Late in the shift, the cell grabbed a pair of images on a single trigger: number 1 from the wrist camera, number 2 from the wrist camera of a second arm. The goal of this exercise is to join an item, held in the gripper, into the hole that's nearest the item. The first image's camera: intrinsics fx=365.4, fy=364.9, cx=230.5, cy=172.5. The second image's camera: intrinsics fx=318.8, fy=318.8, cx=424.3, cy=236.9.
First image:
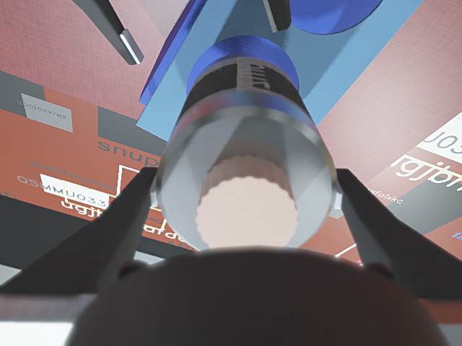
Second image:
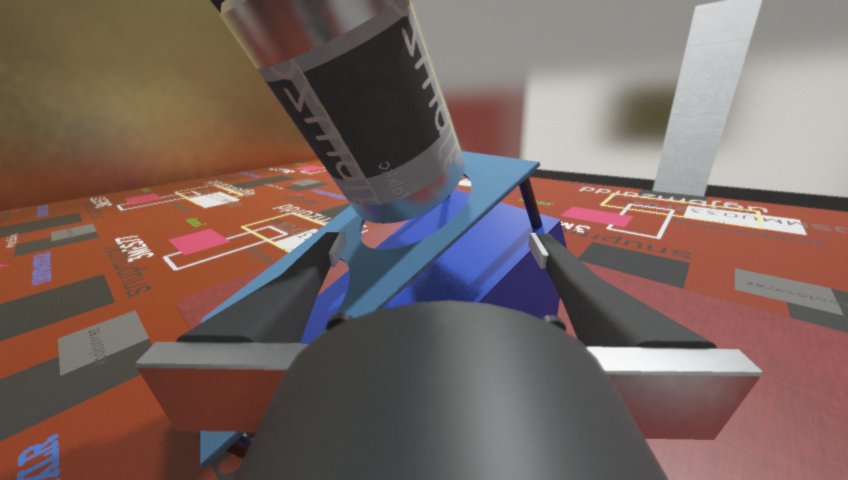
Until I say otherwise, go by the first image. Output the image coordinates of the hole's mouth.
(243, 94)
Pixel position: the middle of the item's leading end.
(242, 108)
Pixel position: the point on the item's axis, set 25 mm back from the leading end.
(243, 127)
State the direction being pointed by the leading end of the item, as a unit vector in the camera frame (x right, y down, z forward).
[0.02, -0.47, 0.88]
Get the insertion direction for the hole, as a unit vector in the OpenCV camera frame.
[-0.08, -0.54, 0.84]
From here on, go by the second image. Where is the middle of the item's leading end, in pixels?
(408, 184)
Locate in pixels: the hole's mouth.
(412, 205)
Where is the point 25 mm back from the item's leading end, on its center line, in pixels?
(384, 134)
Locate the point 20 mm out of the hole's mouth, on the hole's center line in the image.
(391, 168)
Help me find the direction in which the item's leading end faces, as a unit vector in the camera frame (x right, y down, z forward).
[0.35, 0.66, 0.66]
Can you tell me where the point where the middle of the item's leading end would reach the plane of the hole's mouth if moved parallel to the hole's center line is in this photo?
(417, 199)
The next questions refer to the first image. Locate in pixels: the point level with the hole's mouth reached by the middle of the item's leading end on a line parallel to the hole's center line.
(240, 101)
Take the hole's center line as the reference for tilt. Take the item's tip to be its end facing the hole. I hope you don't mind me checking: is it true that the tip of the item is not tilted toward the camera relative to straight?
Yes
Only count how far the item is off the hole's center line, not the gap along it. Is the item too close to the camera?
No.
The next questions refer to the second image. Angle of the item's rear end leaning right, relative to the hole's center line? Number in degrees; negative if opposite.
2
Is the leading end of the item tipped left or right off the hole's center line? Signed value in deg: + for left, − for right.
2
